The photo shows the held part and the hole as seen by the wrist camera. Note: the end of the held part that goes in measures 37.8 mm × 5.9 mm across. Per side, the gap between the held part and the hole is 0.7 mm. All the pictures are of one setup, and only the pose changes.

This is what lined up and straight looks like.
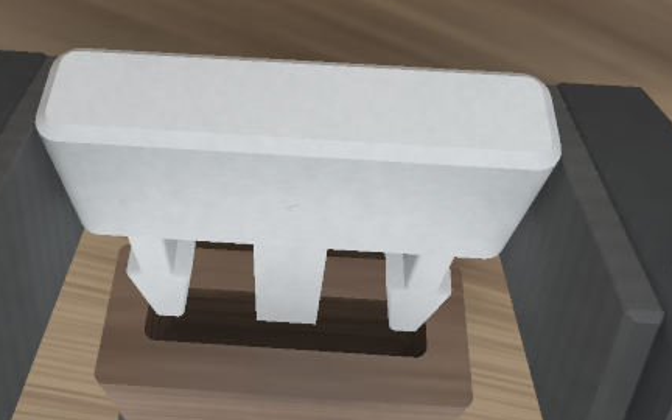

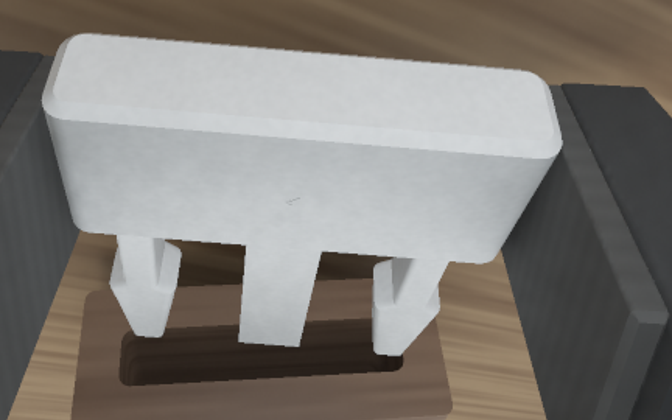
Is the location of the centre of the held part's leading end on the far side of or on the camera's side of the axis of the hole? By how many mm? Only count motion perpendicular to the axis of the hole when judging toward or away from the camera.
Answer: 0 mm
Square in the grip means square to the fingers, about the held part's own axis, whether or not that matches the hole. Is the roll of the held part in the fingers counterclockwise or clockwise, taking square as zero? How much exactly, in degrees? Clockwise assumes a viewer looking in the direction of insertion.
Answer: 0 degrees

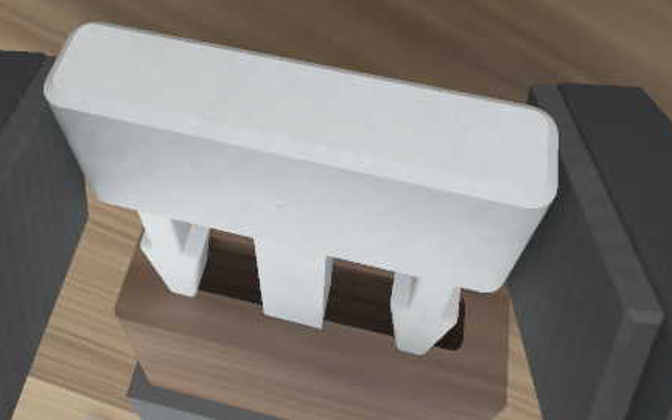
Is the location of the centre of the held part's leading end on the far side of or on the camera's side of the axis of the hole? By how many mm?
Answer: Camera's side, 2 mm
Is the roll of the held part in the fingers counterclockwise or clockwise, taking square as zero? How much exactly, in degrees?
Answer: Clockwise, 11 degrees

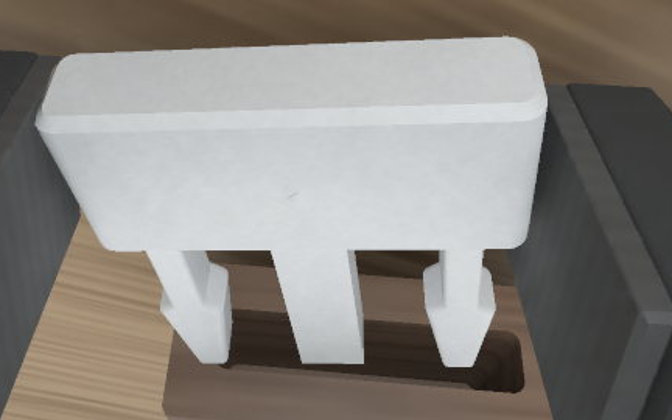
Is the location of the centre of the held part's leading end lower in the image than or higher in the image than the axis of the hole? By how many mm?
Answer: 0 mm
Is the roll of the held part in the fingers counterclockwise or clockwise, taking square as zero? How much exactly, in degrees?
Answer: Clockwise, 1 degree

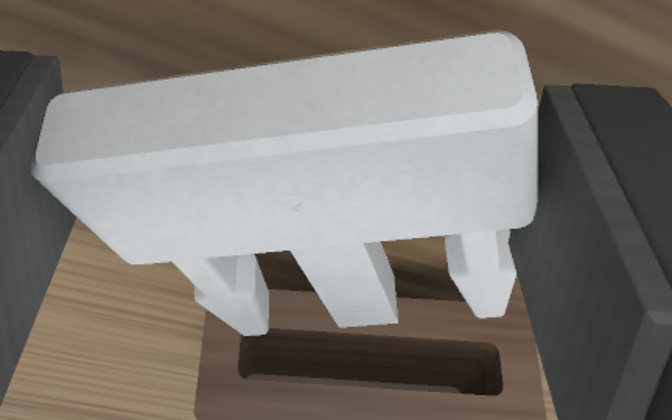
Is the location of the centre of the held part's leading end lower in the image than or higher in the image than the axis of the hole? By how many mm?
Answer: Higher, 2 mm
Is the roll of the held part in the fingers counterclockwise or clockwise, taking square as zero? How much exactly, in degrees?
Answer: Counterclockwise, 3 degrees

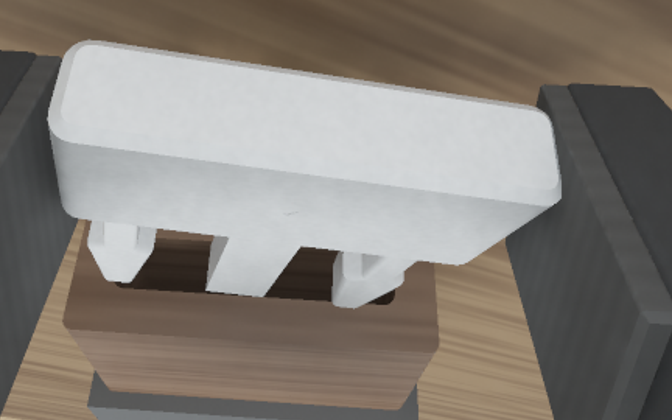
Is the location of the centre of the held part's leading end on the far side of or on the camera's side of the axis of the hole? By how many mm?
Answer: Camera's side, 2 mm
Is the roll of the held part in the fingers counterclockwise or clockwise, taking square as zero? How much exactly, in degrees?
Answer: 0 degrees

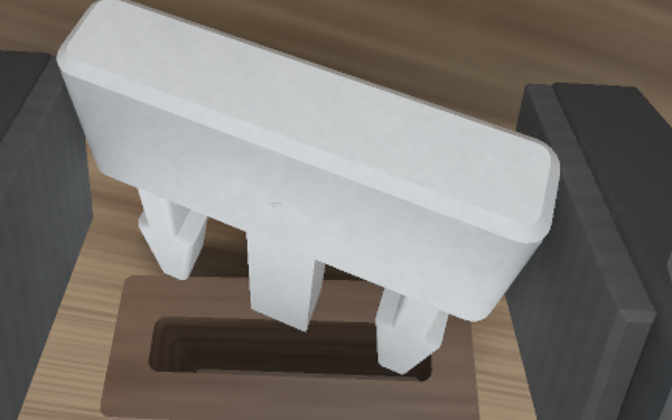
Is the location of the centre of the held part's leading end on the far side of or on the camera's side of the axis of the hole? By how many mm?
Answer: Far side, 3 mm
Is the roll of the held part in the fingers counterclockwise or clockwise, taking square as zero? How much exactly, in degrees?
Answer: Clockwise, 18 degrees

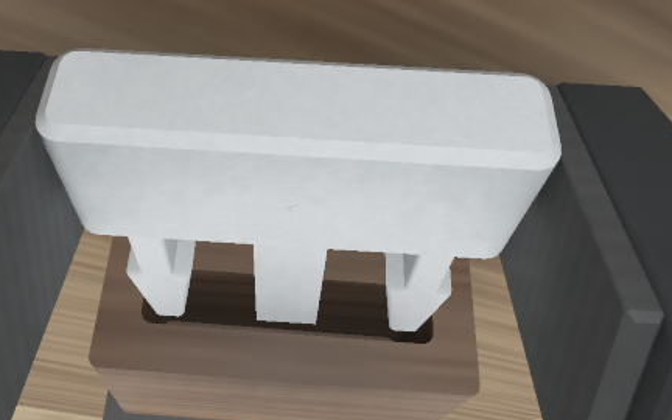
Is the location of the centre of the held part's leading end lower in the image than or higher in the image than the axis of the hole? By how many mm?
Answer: 0 mm
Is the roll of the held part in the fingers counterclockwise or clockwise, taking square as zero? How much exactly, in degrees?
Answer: 0 degrees
